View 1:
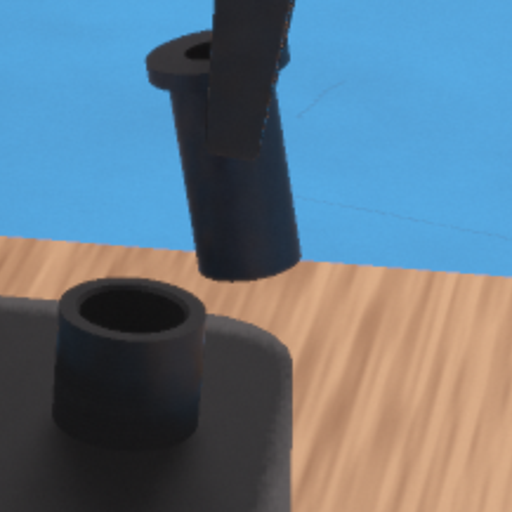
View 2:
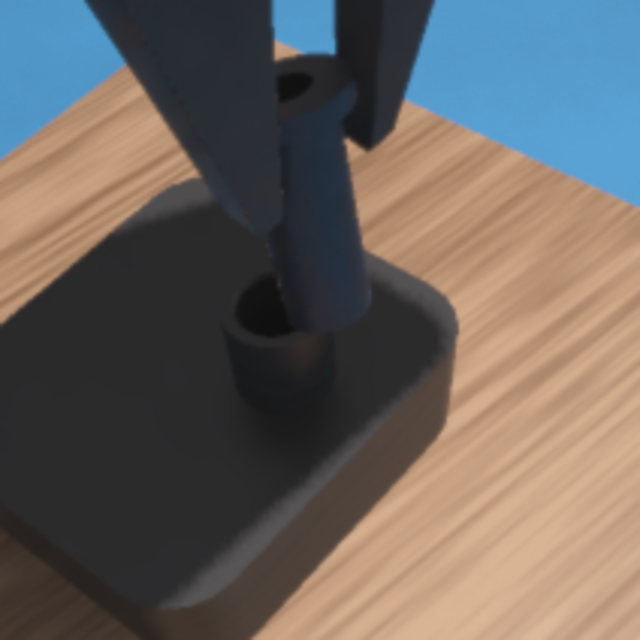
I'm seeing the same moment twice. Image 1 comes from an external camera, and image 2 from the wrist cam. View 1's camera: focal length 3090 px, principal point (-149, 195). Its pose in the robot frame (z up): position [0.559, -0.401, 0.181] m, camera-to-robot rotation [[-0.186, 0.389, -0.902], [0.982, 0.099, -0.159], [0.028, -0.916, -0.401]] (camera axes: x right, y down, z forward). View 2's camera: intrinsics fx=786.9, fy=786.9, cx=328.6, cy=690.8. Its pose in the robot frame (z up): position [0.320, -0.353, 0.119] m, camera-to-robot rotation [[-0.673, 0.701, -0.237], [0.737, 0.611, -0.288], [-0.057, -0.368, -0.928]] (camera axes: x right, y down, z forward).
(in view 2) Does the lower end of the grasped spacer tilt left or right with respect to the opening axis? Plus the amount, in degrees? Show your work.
Lower end at (329, 306)
20 mm back along its center line: (290, 128)
If it were straight, that would be at (317, 144)
The difference has a component of 24.8 px left
At about 9.74 px/mm, that's 24.8 / 9.74 = 2.5 mm
Its rear end leans asin(2.5 / 20) = 7° that way, so its lower end points right
Answer: right, 7 deg

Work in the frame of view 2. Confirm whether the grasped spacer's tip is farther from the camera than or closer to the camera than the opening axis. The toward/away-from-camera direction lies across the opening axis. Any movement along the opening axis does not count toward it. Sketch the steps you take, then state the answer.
View 2: lower end at (329, 306), opening at (274, 303)
View 1: lower end at (249, 261), opening at (132, 308)
Let g be the gap along the axis, d the offset away from view 2's camera, and s the offset to the right in view 2
s ≈ 7.0 mm
In view 2 it looks -1.2 mm out along the axis: 0.75 g + 0.66 d - 0.03 s = -1.2
In view 1 it looks 11.8 mm across the axis (right is positive): -0.69 d + 0.72 s = 11.8
Solving: g = 7.3 mm, d = -9.8 mm
Answer: closer

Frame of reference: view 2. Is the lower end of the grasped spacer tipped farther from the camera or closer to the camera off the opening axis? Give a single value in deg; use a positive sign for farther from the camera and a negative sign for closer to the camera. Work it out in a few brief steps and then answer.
Lower end at (329, 306)
20 mm back along its center line: (290, 128)
If it were straight, that would be at (317, 144)
The difference has a component of 24.5 px farther from the camera
At about 6.48 px/mm, that's 24.5 / 6.48 = 3.8 mm
Its rear end leans asin(3.8 / 20) = 11° that way, so its lower end points closer to the camera
Answer: -11

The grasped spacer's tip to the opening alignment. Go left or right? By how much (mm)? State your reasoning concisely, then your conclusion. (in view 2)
Lower end at (329, 306), opening at (274, 303)
Gap along the axis ≈ 7.4 mm
Pushed straight in, it lands at (332, 351)
Its miss has a component of 51.7 px right
Scale that way ≈ 7.34 px/mm
Offset = 51.7 / 7.34 = 7.0 mm
Answer: left, 7.0 mm
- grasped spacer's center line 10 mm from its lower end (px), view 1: (235, 173)
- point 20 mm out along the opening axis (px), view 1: (144, 135)
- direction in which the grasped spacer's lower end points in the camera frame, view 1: [0.19, 0.93, 0.33]
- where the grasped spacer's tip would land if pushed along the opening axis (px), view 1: (244, 325)

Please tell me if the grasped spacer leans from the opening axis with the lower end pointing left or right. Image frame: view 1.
right
